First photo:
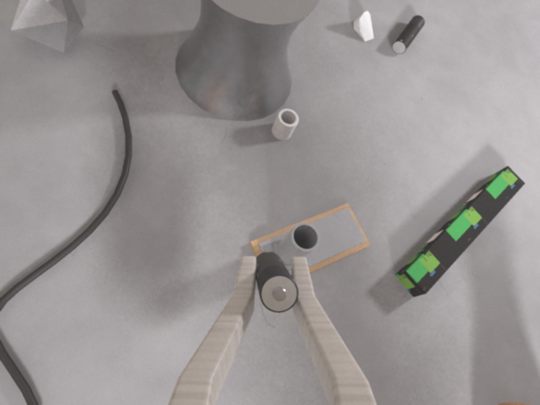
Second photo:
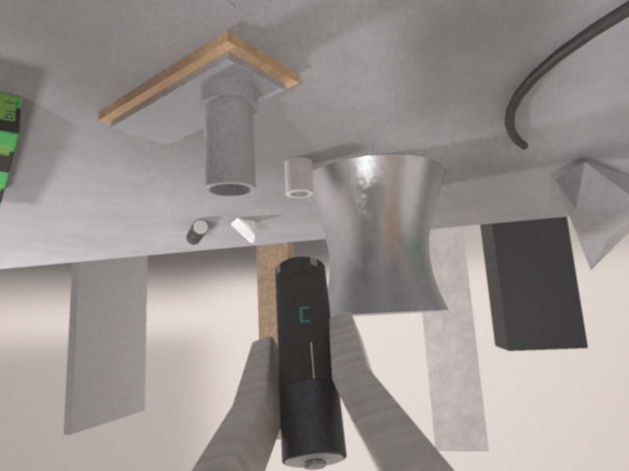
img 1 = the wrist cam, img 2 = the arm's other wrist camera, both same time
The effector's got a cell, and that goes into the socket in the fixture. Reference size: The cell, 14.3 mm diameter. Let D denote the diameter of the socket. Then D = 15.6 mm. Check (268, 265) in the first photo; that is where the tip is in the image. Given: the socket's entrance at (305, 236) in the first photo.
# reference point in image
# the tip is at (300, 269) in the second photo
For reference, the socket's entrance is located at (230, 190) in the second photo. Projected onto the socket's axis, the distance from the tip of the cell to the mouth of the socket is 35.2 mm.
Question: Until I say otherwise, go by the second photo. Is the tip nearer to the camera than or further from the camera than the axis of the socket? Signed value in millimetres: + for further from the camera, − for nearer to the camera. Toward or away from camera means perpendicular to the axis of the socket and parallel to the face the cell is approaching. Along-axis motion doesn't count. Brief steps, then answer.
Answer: The second photo: tip at (300, 269), socket at (230, 190)
The first photo: tip at (268, 265), socket at (305, 236)
Let g be the gap along the axis, d the offset away from the second photo's camera, and s the offset to the right in the second photo
s ≈ 21.5 mm
In the second photo it looks 22.5 mm out along the axis: 0.96 g + 0.29 d - 0.02 s = 22.5
In the first photo it looks -23.1 mm out along the axis: 0.44 g + 0.8 d - 0.41 s = -23.1
Solving: g = 35.1 mm, d = -37.2 mm
Answer: -37.2
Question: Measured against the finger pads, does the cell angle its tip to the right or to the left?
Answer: Right
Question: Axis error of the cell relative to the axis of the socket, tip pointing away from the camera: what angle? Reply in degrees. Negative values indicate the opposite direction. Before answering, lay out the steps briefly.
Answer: If it were straight, the cell would be seen about 83° from end-on
It's seen about 57° from end-on
Its back end leans 83 - 57 = 26° nearer to the camera, so its tip points further from the camera
Answer: +26
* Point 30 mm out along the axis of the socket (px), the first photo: (323, 220)
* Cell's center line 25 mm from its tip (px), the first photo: (272, 277)
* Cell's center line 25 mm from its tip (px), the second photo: (306, 352)
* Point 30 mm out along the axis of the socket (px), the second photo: (232, 270)
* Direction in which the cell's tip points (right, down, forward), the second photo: [-0.08, -0.79, 0.61]
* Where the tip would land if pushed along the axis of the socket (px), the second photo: (294, 152)
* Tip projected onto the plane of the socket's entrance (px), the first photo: (253, 280)
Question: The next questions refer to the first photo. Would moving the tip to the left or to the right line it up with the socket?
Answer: Right
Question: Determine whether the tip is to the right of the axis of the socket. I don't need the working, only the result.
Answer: No
